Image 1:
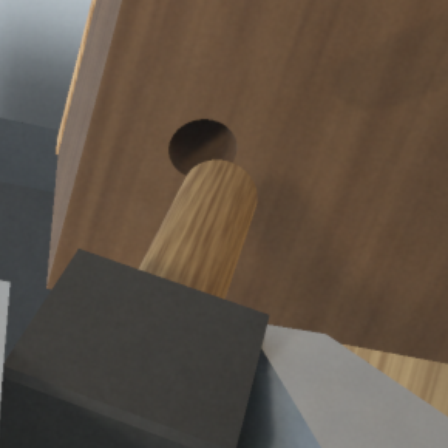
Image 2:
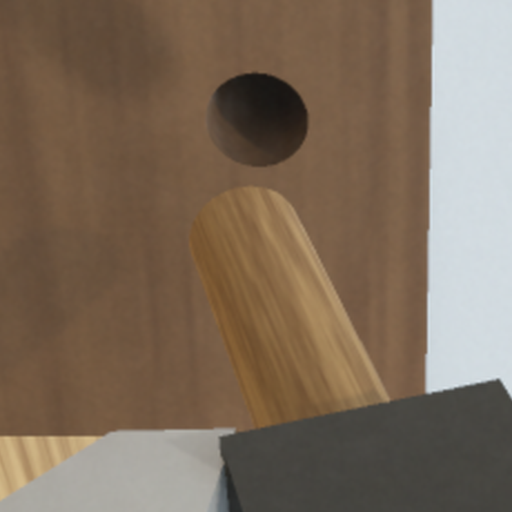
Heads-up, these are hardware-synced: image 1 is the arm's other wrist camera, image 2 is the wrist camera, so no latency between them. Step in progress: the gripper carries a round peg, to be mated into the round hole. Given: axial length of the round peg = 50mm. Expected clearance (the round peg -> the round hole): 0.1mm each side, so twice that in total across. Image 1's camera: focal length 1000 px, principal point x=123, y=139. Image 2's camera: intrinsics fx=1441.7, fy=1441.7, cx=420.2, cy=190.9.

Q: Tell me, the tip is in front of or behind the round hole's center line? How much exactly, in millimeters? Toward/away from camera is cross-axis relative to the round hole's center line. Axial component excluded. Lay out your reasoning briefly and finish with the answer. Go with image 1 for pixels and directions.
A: Image 1: tip at x=220, y=192, round hole at x=202, y=149
Image 2: tip at x=242, y=230, round hole at x=257, y=120
Let g be the gap along the axis, d the offset away from image 1's camera, and s the offset to the right in image 1
s ≈ 1.2 mm
In image 1 it looks 5.0 mm out along the axis: 0.5 g + 0.86 d - 0.01 s = 5.0
In image 2 it looks 8.5 mm out along the axis: 0.41 g - 0.72 d + 0.56 s = 8.5
Solving: g = 14.5 mm, d = -2.6 mm
So: 2.6 mm in front
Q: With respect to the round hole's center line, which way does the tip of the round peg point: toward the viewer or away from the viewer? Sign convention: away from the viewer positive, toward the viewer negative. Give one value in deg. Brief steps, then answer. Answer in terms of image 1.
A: Tip at x=220, y=192
30 mm back along its center line: x=159, y=337
If it were straight, that would be at x=255, y=378
The difference has a component of 44.5 px toward the viewer
At about 8.96 px/mm, that's 44.5 / 8.96 = 5.0 mm
Its rear end leans asin(5.0 / 30) = 10° that way, so its tip points away from the viewer
So: 10
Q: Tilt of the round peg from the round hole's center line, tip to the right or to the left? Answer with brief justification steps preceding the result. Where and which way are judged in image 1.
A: Tip at x=220, y=192
30 mm back along its center line: x=159, y=337
If it were straight, that would be at x=255, y=378
The difference has a component of 87.1 px to the left
At about 11.69 px/mm, that's 87.1 / 11.69 = 7.5 mm
Its rear end leans asin(7.5 / 30) = 14° that way, so its tip points to the right
So: Right
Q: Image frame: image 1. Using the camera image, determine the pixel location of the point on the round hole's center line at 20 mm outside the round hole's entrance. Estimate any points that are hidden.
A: x=218, y=240
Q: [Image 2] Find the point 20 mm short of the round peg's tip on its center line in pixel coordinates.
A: x=307, y=381
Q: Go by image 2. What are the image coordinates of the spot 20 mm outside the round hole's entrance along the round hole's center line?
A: x=234, y=232
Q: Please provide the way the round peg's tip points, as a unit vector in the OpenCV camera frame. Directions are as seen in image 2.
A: [-0.31, -0.47, 0.83]
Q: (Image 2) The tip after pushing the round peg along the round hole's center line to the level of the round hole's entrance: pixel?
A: x=257, y=151
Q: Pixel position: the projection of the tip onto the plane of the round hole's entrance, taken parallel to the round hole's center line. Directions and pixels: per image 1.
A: x=209, y=130
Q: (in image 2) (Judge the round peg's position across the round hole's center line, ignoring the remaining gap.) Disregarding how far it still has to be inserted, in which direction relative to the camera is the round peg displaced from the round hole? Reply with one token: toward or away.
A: away
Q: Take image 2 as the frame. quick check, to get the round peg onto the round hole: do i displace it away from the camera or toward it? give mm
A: toward the camera, 2.8 mm
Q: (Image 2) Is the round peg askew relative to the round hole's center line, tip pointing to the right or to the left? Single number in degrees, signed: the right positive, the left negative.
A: -17
